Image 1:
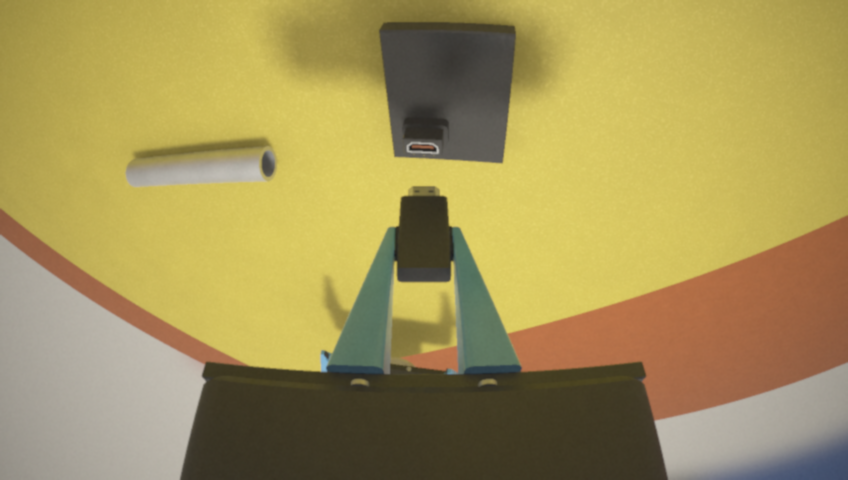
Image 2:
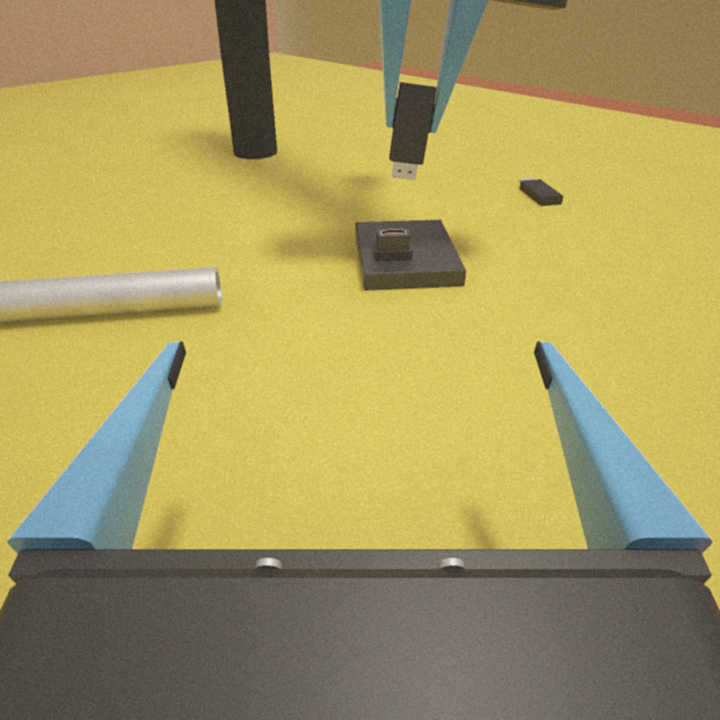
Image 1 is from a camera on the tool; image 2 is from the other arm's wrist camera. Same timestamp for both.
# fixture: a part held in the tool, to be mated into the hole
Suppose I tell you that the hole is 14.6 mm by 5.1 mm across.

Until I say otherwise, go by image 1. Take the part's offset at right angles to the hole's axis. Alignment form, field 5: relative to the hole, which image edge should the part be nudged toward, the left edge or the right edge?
Left edge
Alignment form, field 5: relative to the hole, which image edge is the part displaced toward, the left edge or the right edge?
Right edge
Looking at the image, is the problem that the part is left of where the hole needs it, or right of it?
It's right of it.
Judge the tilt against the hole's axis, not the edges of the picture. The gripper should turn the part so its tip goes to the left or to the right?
So the tip goes to the right.
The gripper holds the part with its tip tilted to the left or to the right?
The tip is tilted to the left.
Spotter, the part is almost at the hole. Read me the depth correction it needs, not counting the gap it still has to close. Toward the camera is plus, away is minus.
-3 mm
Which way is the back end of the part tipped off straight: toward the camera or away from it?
The back end is tipped toward the camera.
